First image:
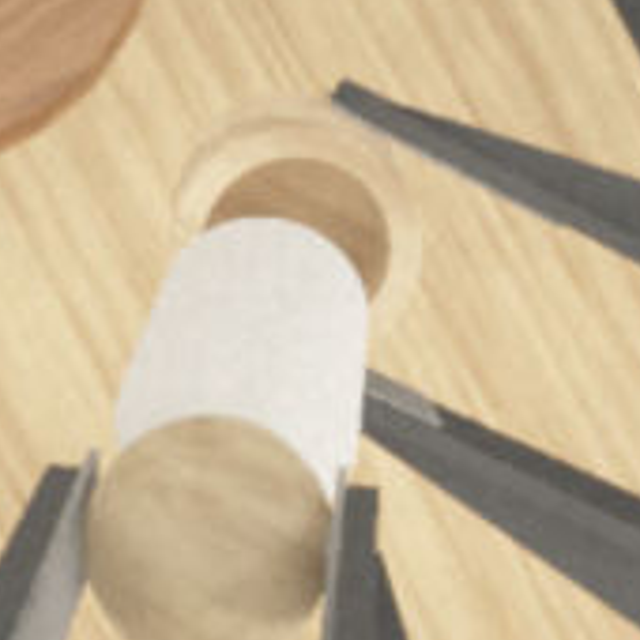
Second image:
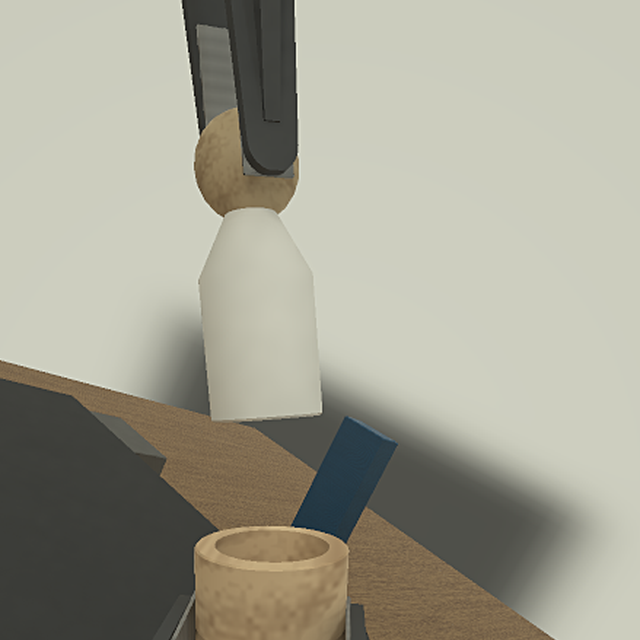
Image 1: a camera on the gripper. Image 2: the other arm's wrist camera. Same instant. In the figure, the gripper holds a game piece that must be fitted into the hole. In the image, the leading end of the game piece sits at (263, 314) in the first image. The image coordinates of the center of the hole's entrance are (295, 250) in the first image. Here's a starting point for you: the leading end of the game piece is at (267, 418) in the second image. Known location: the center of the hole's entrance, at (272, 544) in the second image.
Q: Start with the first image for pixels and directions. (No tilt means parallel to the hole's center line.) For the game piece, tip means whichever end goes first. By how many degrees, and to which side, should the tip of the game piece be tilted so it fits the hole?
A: 6° to the left
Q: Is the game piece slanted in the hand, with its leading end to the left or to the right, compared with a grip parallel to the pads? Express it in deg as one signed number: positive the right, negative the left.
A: 0
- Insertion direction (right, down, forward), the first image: [-0.03, -0.24, 0.97]
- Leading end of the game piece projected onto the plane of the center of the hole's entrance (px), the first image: (261, 249)
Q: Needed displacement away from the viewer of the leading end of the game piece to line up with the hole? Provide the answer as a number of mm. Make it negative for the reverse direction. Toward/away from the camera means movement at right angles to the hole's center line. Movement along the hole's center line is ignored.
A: 0
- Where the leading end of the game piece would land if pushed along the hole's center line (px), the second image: (265, 539)
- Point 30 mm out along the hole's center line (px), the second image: (275, 399)
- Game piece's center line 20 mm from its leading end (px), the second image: (259, 319)
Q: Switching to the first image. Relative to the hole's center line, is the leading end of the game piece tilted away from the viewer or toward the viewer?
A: Toward
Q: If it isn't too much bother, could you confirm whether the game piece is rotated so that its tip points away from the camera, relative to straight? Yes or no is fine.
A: No
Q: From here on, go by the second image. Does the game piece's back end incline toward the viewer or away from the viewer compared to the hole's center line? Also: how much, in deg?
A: Away, 4°
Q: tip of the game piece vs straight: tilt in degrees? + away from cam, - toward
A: -4°
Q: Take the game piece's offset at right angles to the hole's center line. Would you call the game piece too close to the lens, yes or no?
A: No
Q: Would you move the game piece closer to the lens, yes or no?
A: Yes
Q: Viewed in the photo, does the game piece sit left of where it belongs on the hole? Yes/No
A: Yes
